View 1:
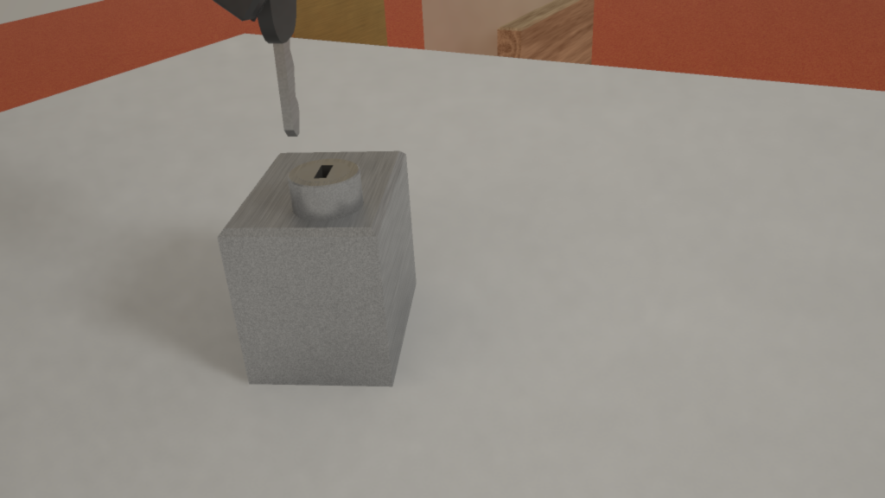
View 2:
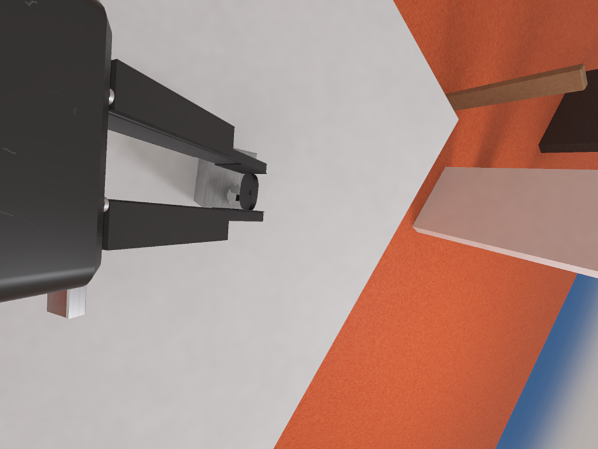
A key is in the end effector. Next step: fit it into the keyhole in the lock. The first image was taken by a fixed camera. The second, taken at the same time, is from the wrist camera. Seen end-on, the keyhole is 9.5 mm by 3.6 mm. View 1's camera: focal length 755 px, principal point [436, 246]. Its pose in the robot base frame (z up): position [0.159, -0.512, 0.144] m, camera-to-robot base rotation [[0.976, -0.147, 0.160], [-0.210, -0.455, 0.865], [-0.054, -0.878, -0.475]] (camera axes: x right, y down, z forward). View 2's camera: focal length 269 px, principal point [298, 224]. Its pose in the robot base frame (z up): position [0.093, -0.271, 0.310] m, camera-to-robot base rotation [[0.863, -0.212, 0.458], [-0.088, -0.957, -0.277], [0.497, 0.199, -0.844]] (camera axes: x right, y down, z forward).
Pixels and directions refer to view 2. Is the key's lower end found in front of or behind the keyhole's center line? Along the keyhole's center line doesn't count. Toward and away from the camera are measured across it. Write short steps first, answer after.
View 2: tip at [231, 187], keyhole at [238, 196]
View 1: tip at [293, 134], keyhole at [323, 171]
Let g be the gap along the axis, d the offset away from view 2's camera, and s the offset downward in view 2
s ≈ -6.1 mm
In view 2 it looks -7.7 mm out along the axis: 0.32 g + 0.95 d + 0.04 s = -7.7
In view 1 it looks 11.4 mm out along the axis: 0.93 g - 0.16 d - 0.34 s = 11.4
Solving: g = 8.2 mm, d = -10.6 mm
Answer: In front

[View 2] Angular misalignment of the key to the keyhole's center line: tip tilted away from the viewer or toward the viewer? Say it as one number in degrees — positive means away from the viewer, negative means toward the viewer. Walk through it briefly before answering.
If it were straight, the key would be seen about 17° from end-on
It's seen about 18° from end-on
Its tail end leans 18 - 17 = 1° away from the viewer, so its tip points toward the viewer
Answer: -1
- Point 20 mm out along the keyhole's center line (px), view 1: [314, 103]
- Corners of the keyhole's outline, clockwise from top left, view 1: [321, 165], [333, 165], [326, 178], [313, 178]
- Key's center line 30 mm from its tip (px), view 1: [280, 28]
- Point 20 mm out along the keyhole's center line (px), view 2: [244, 198]
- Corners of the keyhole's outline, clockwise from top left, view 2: [236, 190], [240, 191], [239, 201], [235, 200]
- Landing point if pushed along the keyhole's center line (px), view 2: [229, 186]
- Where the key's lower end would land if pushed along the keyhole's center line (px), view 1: [297, 161]

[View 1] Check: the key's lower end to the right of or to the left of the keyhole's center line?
Left

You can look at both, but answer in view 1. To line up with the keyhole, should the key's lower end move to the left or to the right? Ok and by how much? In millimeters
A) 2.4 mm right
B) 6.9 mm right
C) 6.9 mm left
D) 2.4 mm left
B
